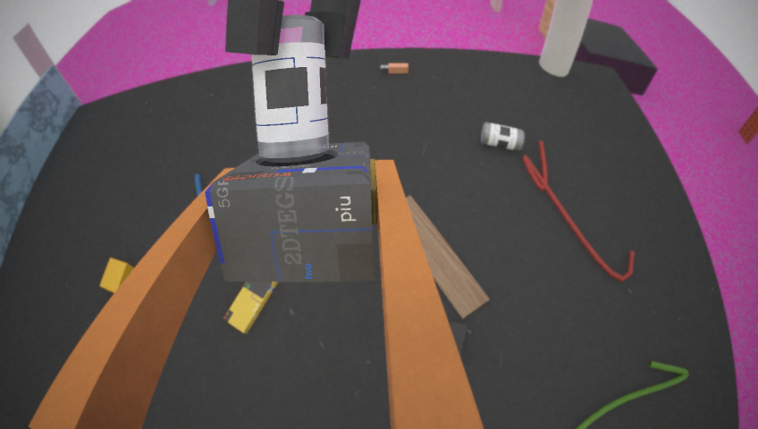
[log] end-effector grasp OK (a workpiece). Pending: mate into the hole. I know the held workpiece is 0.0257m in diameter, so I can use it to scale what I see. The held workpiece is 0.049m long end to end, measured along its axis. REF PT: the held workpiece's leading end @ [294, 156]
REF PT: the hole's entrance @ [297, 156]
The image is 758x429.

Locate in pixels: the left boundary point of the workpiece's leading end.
[265, 159]
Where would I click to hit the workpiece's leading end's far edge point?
[294, 151]
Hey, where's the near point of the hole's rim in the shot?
[298, 164]
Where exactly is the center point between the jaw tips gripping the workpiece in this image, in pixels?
[289, 53]
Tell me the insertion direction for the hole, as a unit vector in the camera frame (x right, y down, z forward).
[0.02, 0.93, 0.36]
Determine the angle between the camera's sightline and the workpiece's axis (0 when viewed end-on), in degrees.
79.7 deg
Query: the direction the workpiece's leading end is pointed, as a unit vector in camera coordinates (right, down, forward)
[0.02, 0.93, 0.37]
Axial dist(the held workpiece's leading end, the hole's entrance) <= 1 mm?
Yes
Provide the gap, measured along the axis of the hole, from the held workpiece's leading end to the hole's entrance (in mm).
0.2 mm
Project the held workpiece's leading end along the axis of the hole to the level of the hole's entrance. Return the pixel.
[294, 156]
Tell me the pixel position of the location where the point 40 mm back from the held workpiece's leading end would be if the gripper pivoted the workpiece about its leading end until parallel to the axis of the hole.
[288, 47]
